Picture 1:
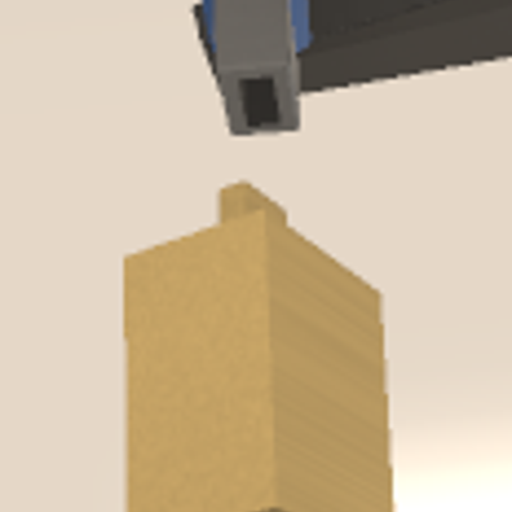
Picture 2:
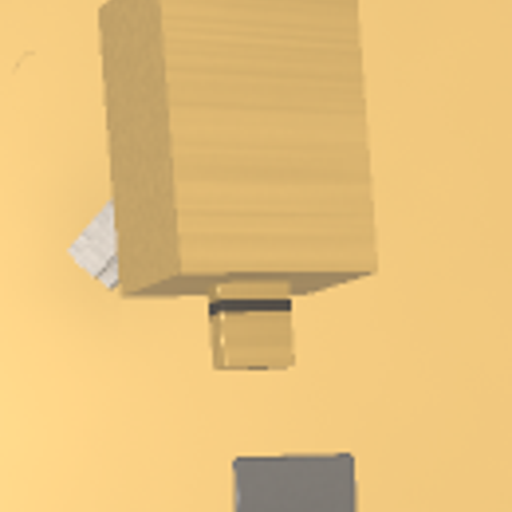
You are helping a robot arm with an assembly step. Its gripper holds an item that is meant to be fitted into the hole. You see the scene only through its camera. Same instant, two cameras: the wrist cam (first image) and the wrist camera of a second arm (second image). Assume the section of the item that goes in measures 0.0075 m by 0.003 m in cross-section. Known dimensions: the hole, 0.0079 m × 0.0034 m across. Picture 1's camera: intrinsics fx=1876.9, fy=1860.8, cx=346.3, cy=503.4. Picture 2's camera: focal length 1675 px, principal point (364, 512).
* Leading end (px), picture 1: (253, 199)
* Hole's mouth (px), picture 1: (259, 102)
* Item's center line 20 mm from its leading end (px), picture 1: (260, 389)
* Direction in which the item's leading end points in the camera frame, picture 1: [-0.05, -0.94, 0.35]
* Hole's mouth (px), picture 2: (294, 455)
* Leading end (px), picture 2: (254, 368)
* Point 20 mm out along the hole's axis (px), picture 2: (286, 248)
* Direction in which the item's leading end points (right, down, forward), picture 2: [0.08, 1.00, 0.01]
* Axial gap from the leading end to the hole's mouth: 8.6 mm
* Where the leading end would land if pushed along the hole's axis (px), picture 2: (257, 457)
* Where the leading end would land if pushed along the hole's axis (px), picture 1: (249, 124)
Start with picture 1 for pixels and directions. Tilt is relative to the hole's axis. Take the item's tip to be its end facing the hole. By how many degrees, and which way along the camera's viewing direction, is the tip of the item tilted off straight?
2° toward the camera
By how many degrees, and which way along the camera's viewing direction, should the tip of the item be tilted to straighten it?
2° away from the camera
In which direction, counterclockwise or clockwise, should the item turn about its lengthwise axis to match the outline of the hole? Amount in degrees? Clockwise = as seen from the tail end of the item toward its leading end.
Clockwise, 27°
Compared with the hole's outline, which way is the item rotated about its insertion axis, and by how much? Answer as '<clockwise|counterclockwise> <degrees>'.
counterclockwise 27
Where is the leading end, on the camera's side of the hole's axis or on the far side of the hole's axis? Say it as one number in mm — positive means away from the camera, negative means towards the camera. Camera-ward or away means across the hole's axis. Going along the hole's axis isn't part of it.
+3.6
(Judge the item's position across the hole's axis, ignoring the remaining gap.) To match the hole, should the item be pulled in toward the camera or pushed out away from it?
Pulled in
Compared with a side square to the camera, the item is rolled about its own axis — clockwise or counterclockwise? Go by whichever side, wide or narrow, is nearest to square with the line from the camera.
Counterclockwise
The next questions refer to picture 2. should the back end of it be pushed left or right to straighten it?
right
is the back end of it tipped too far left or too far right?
left
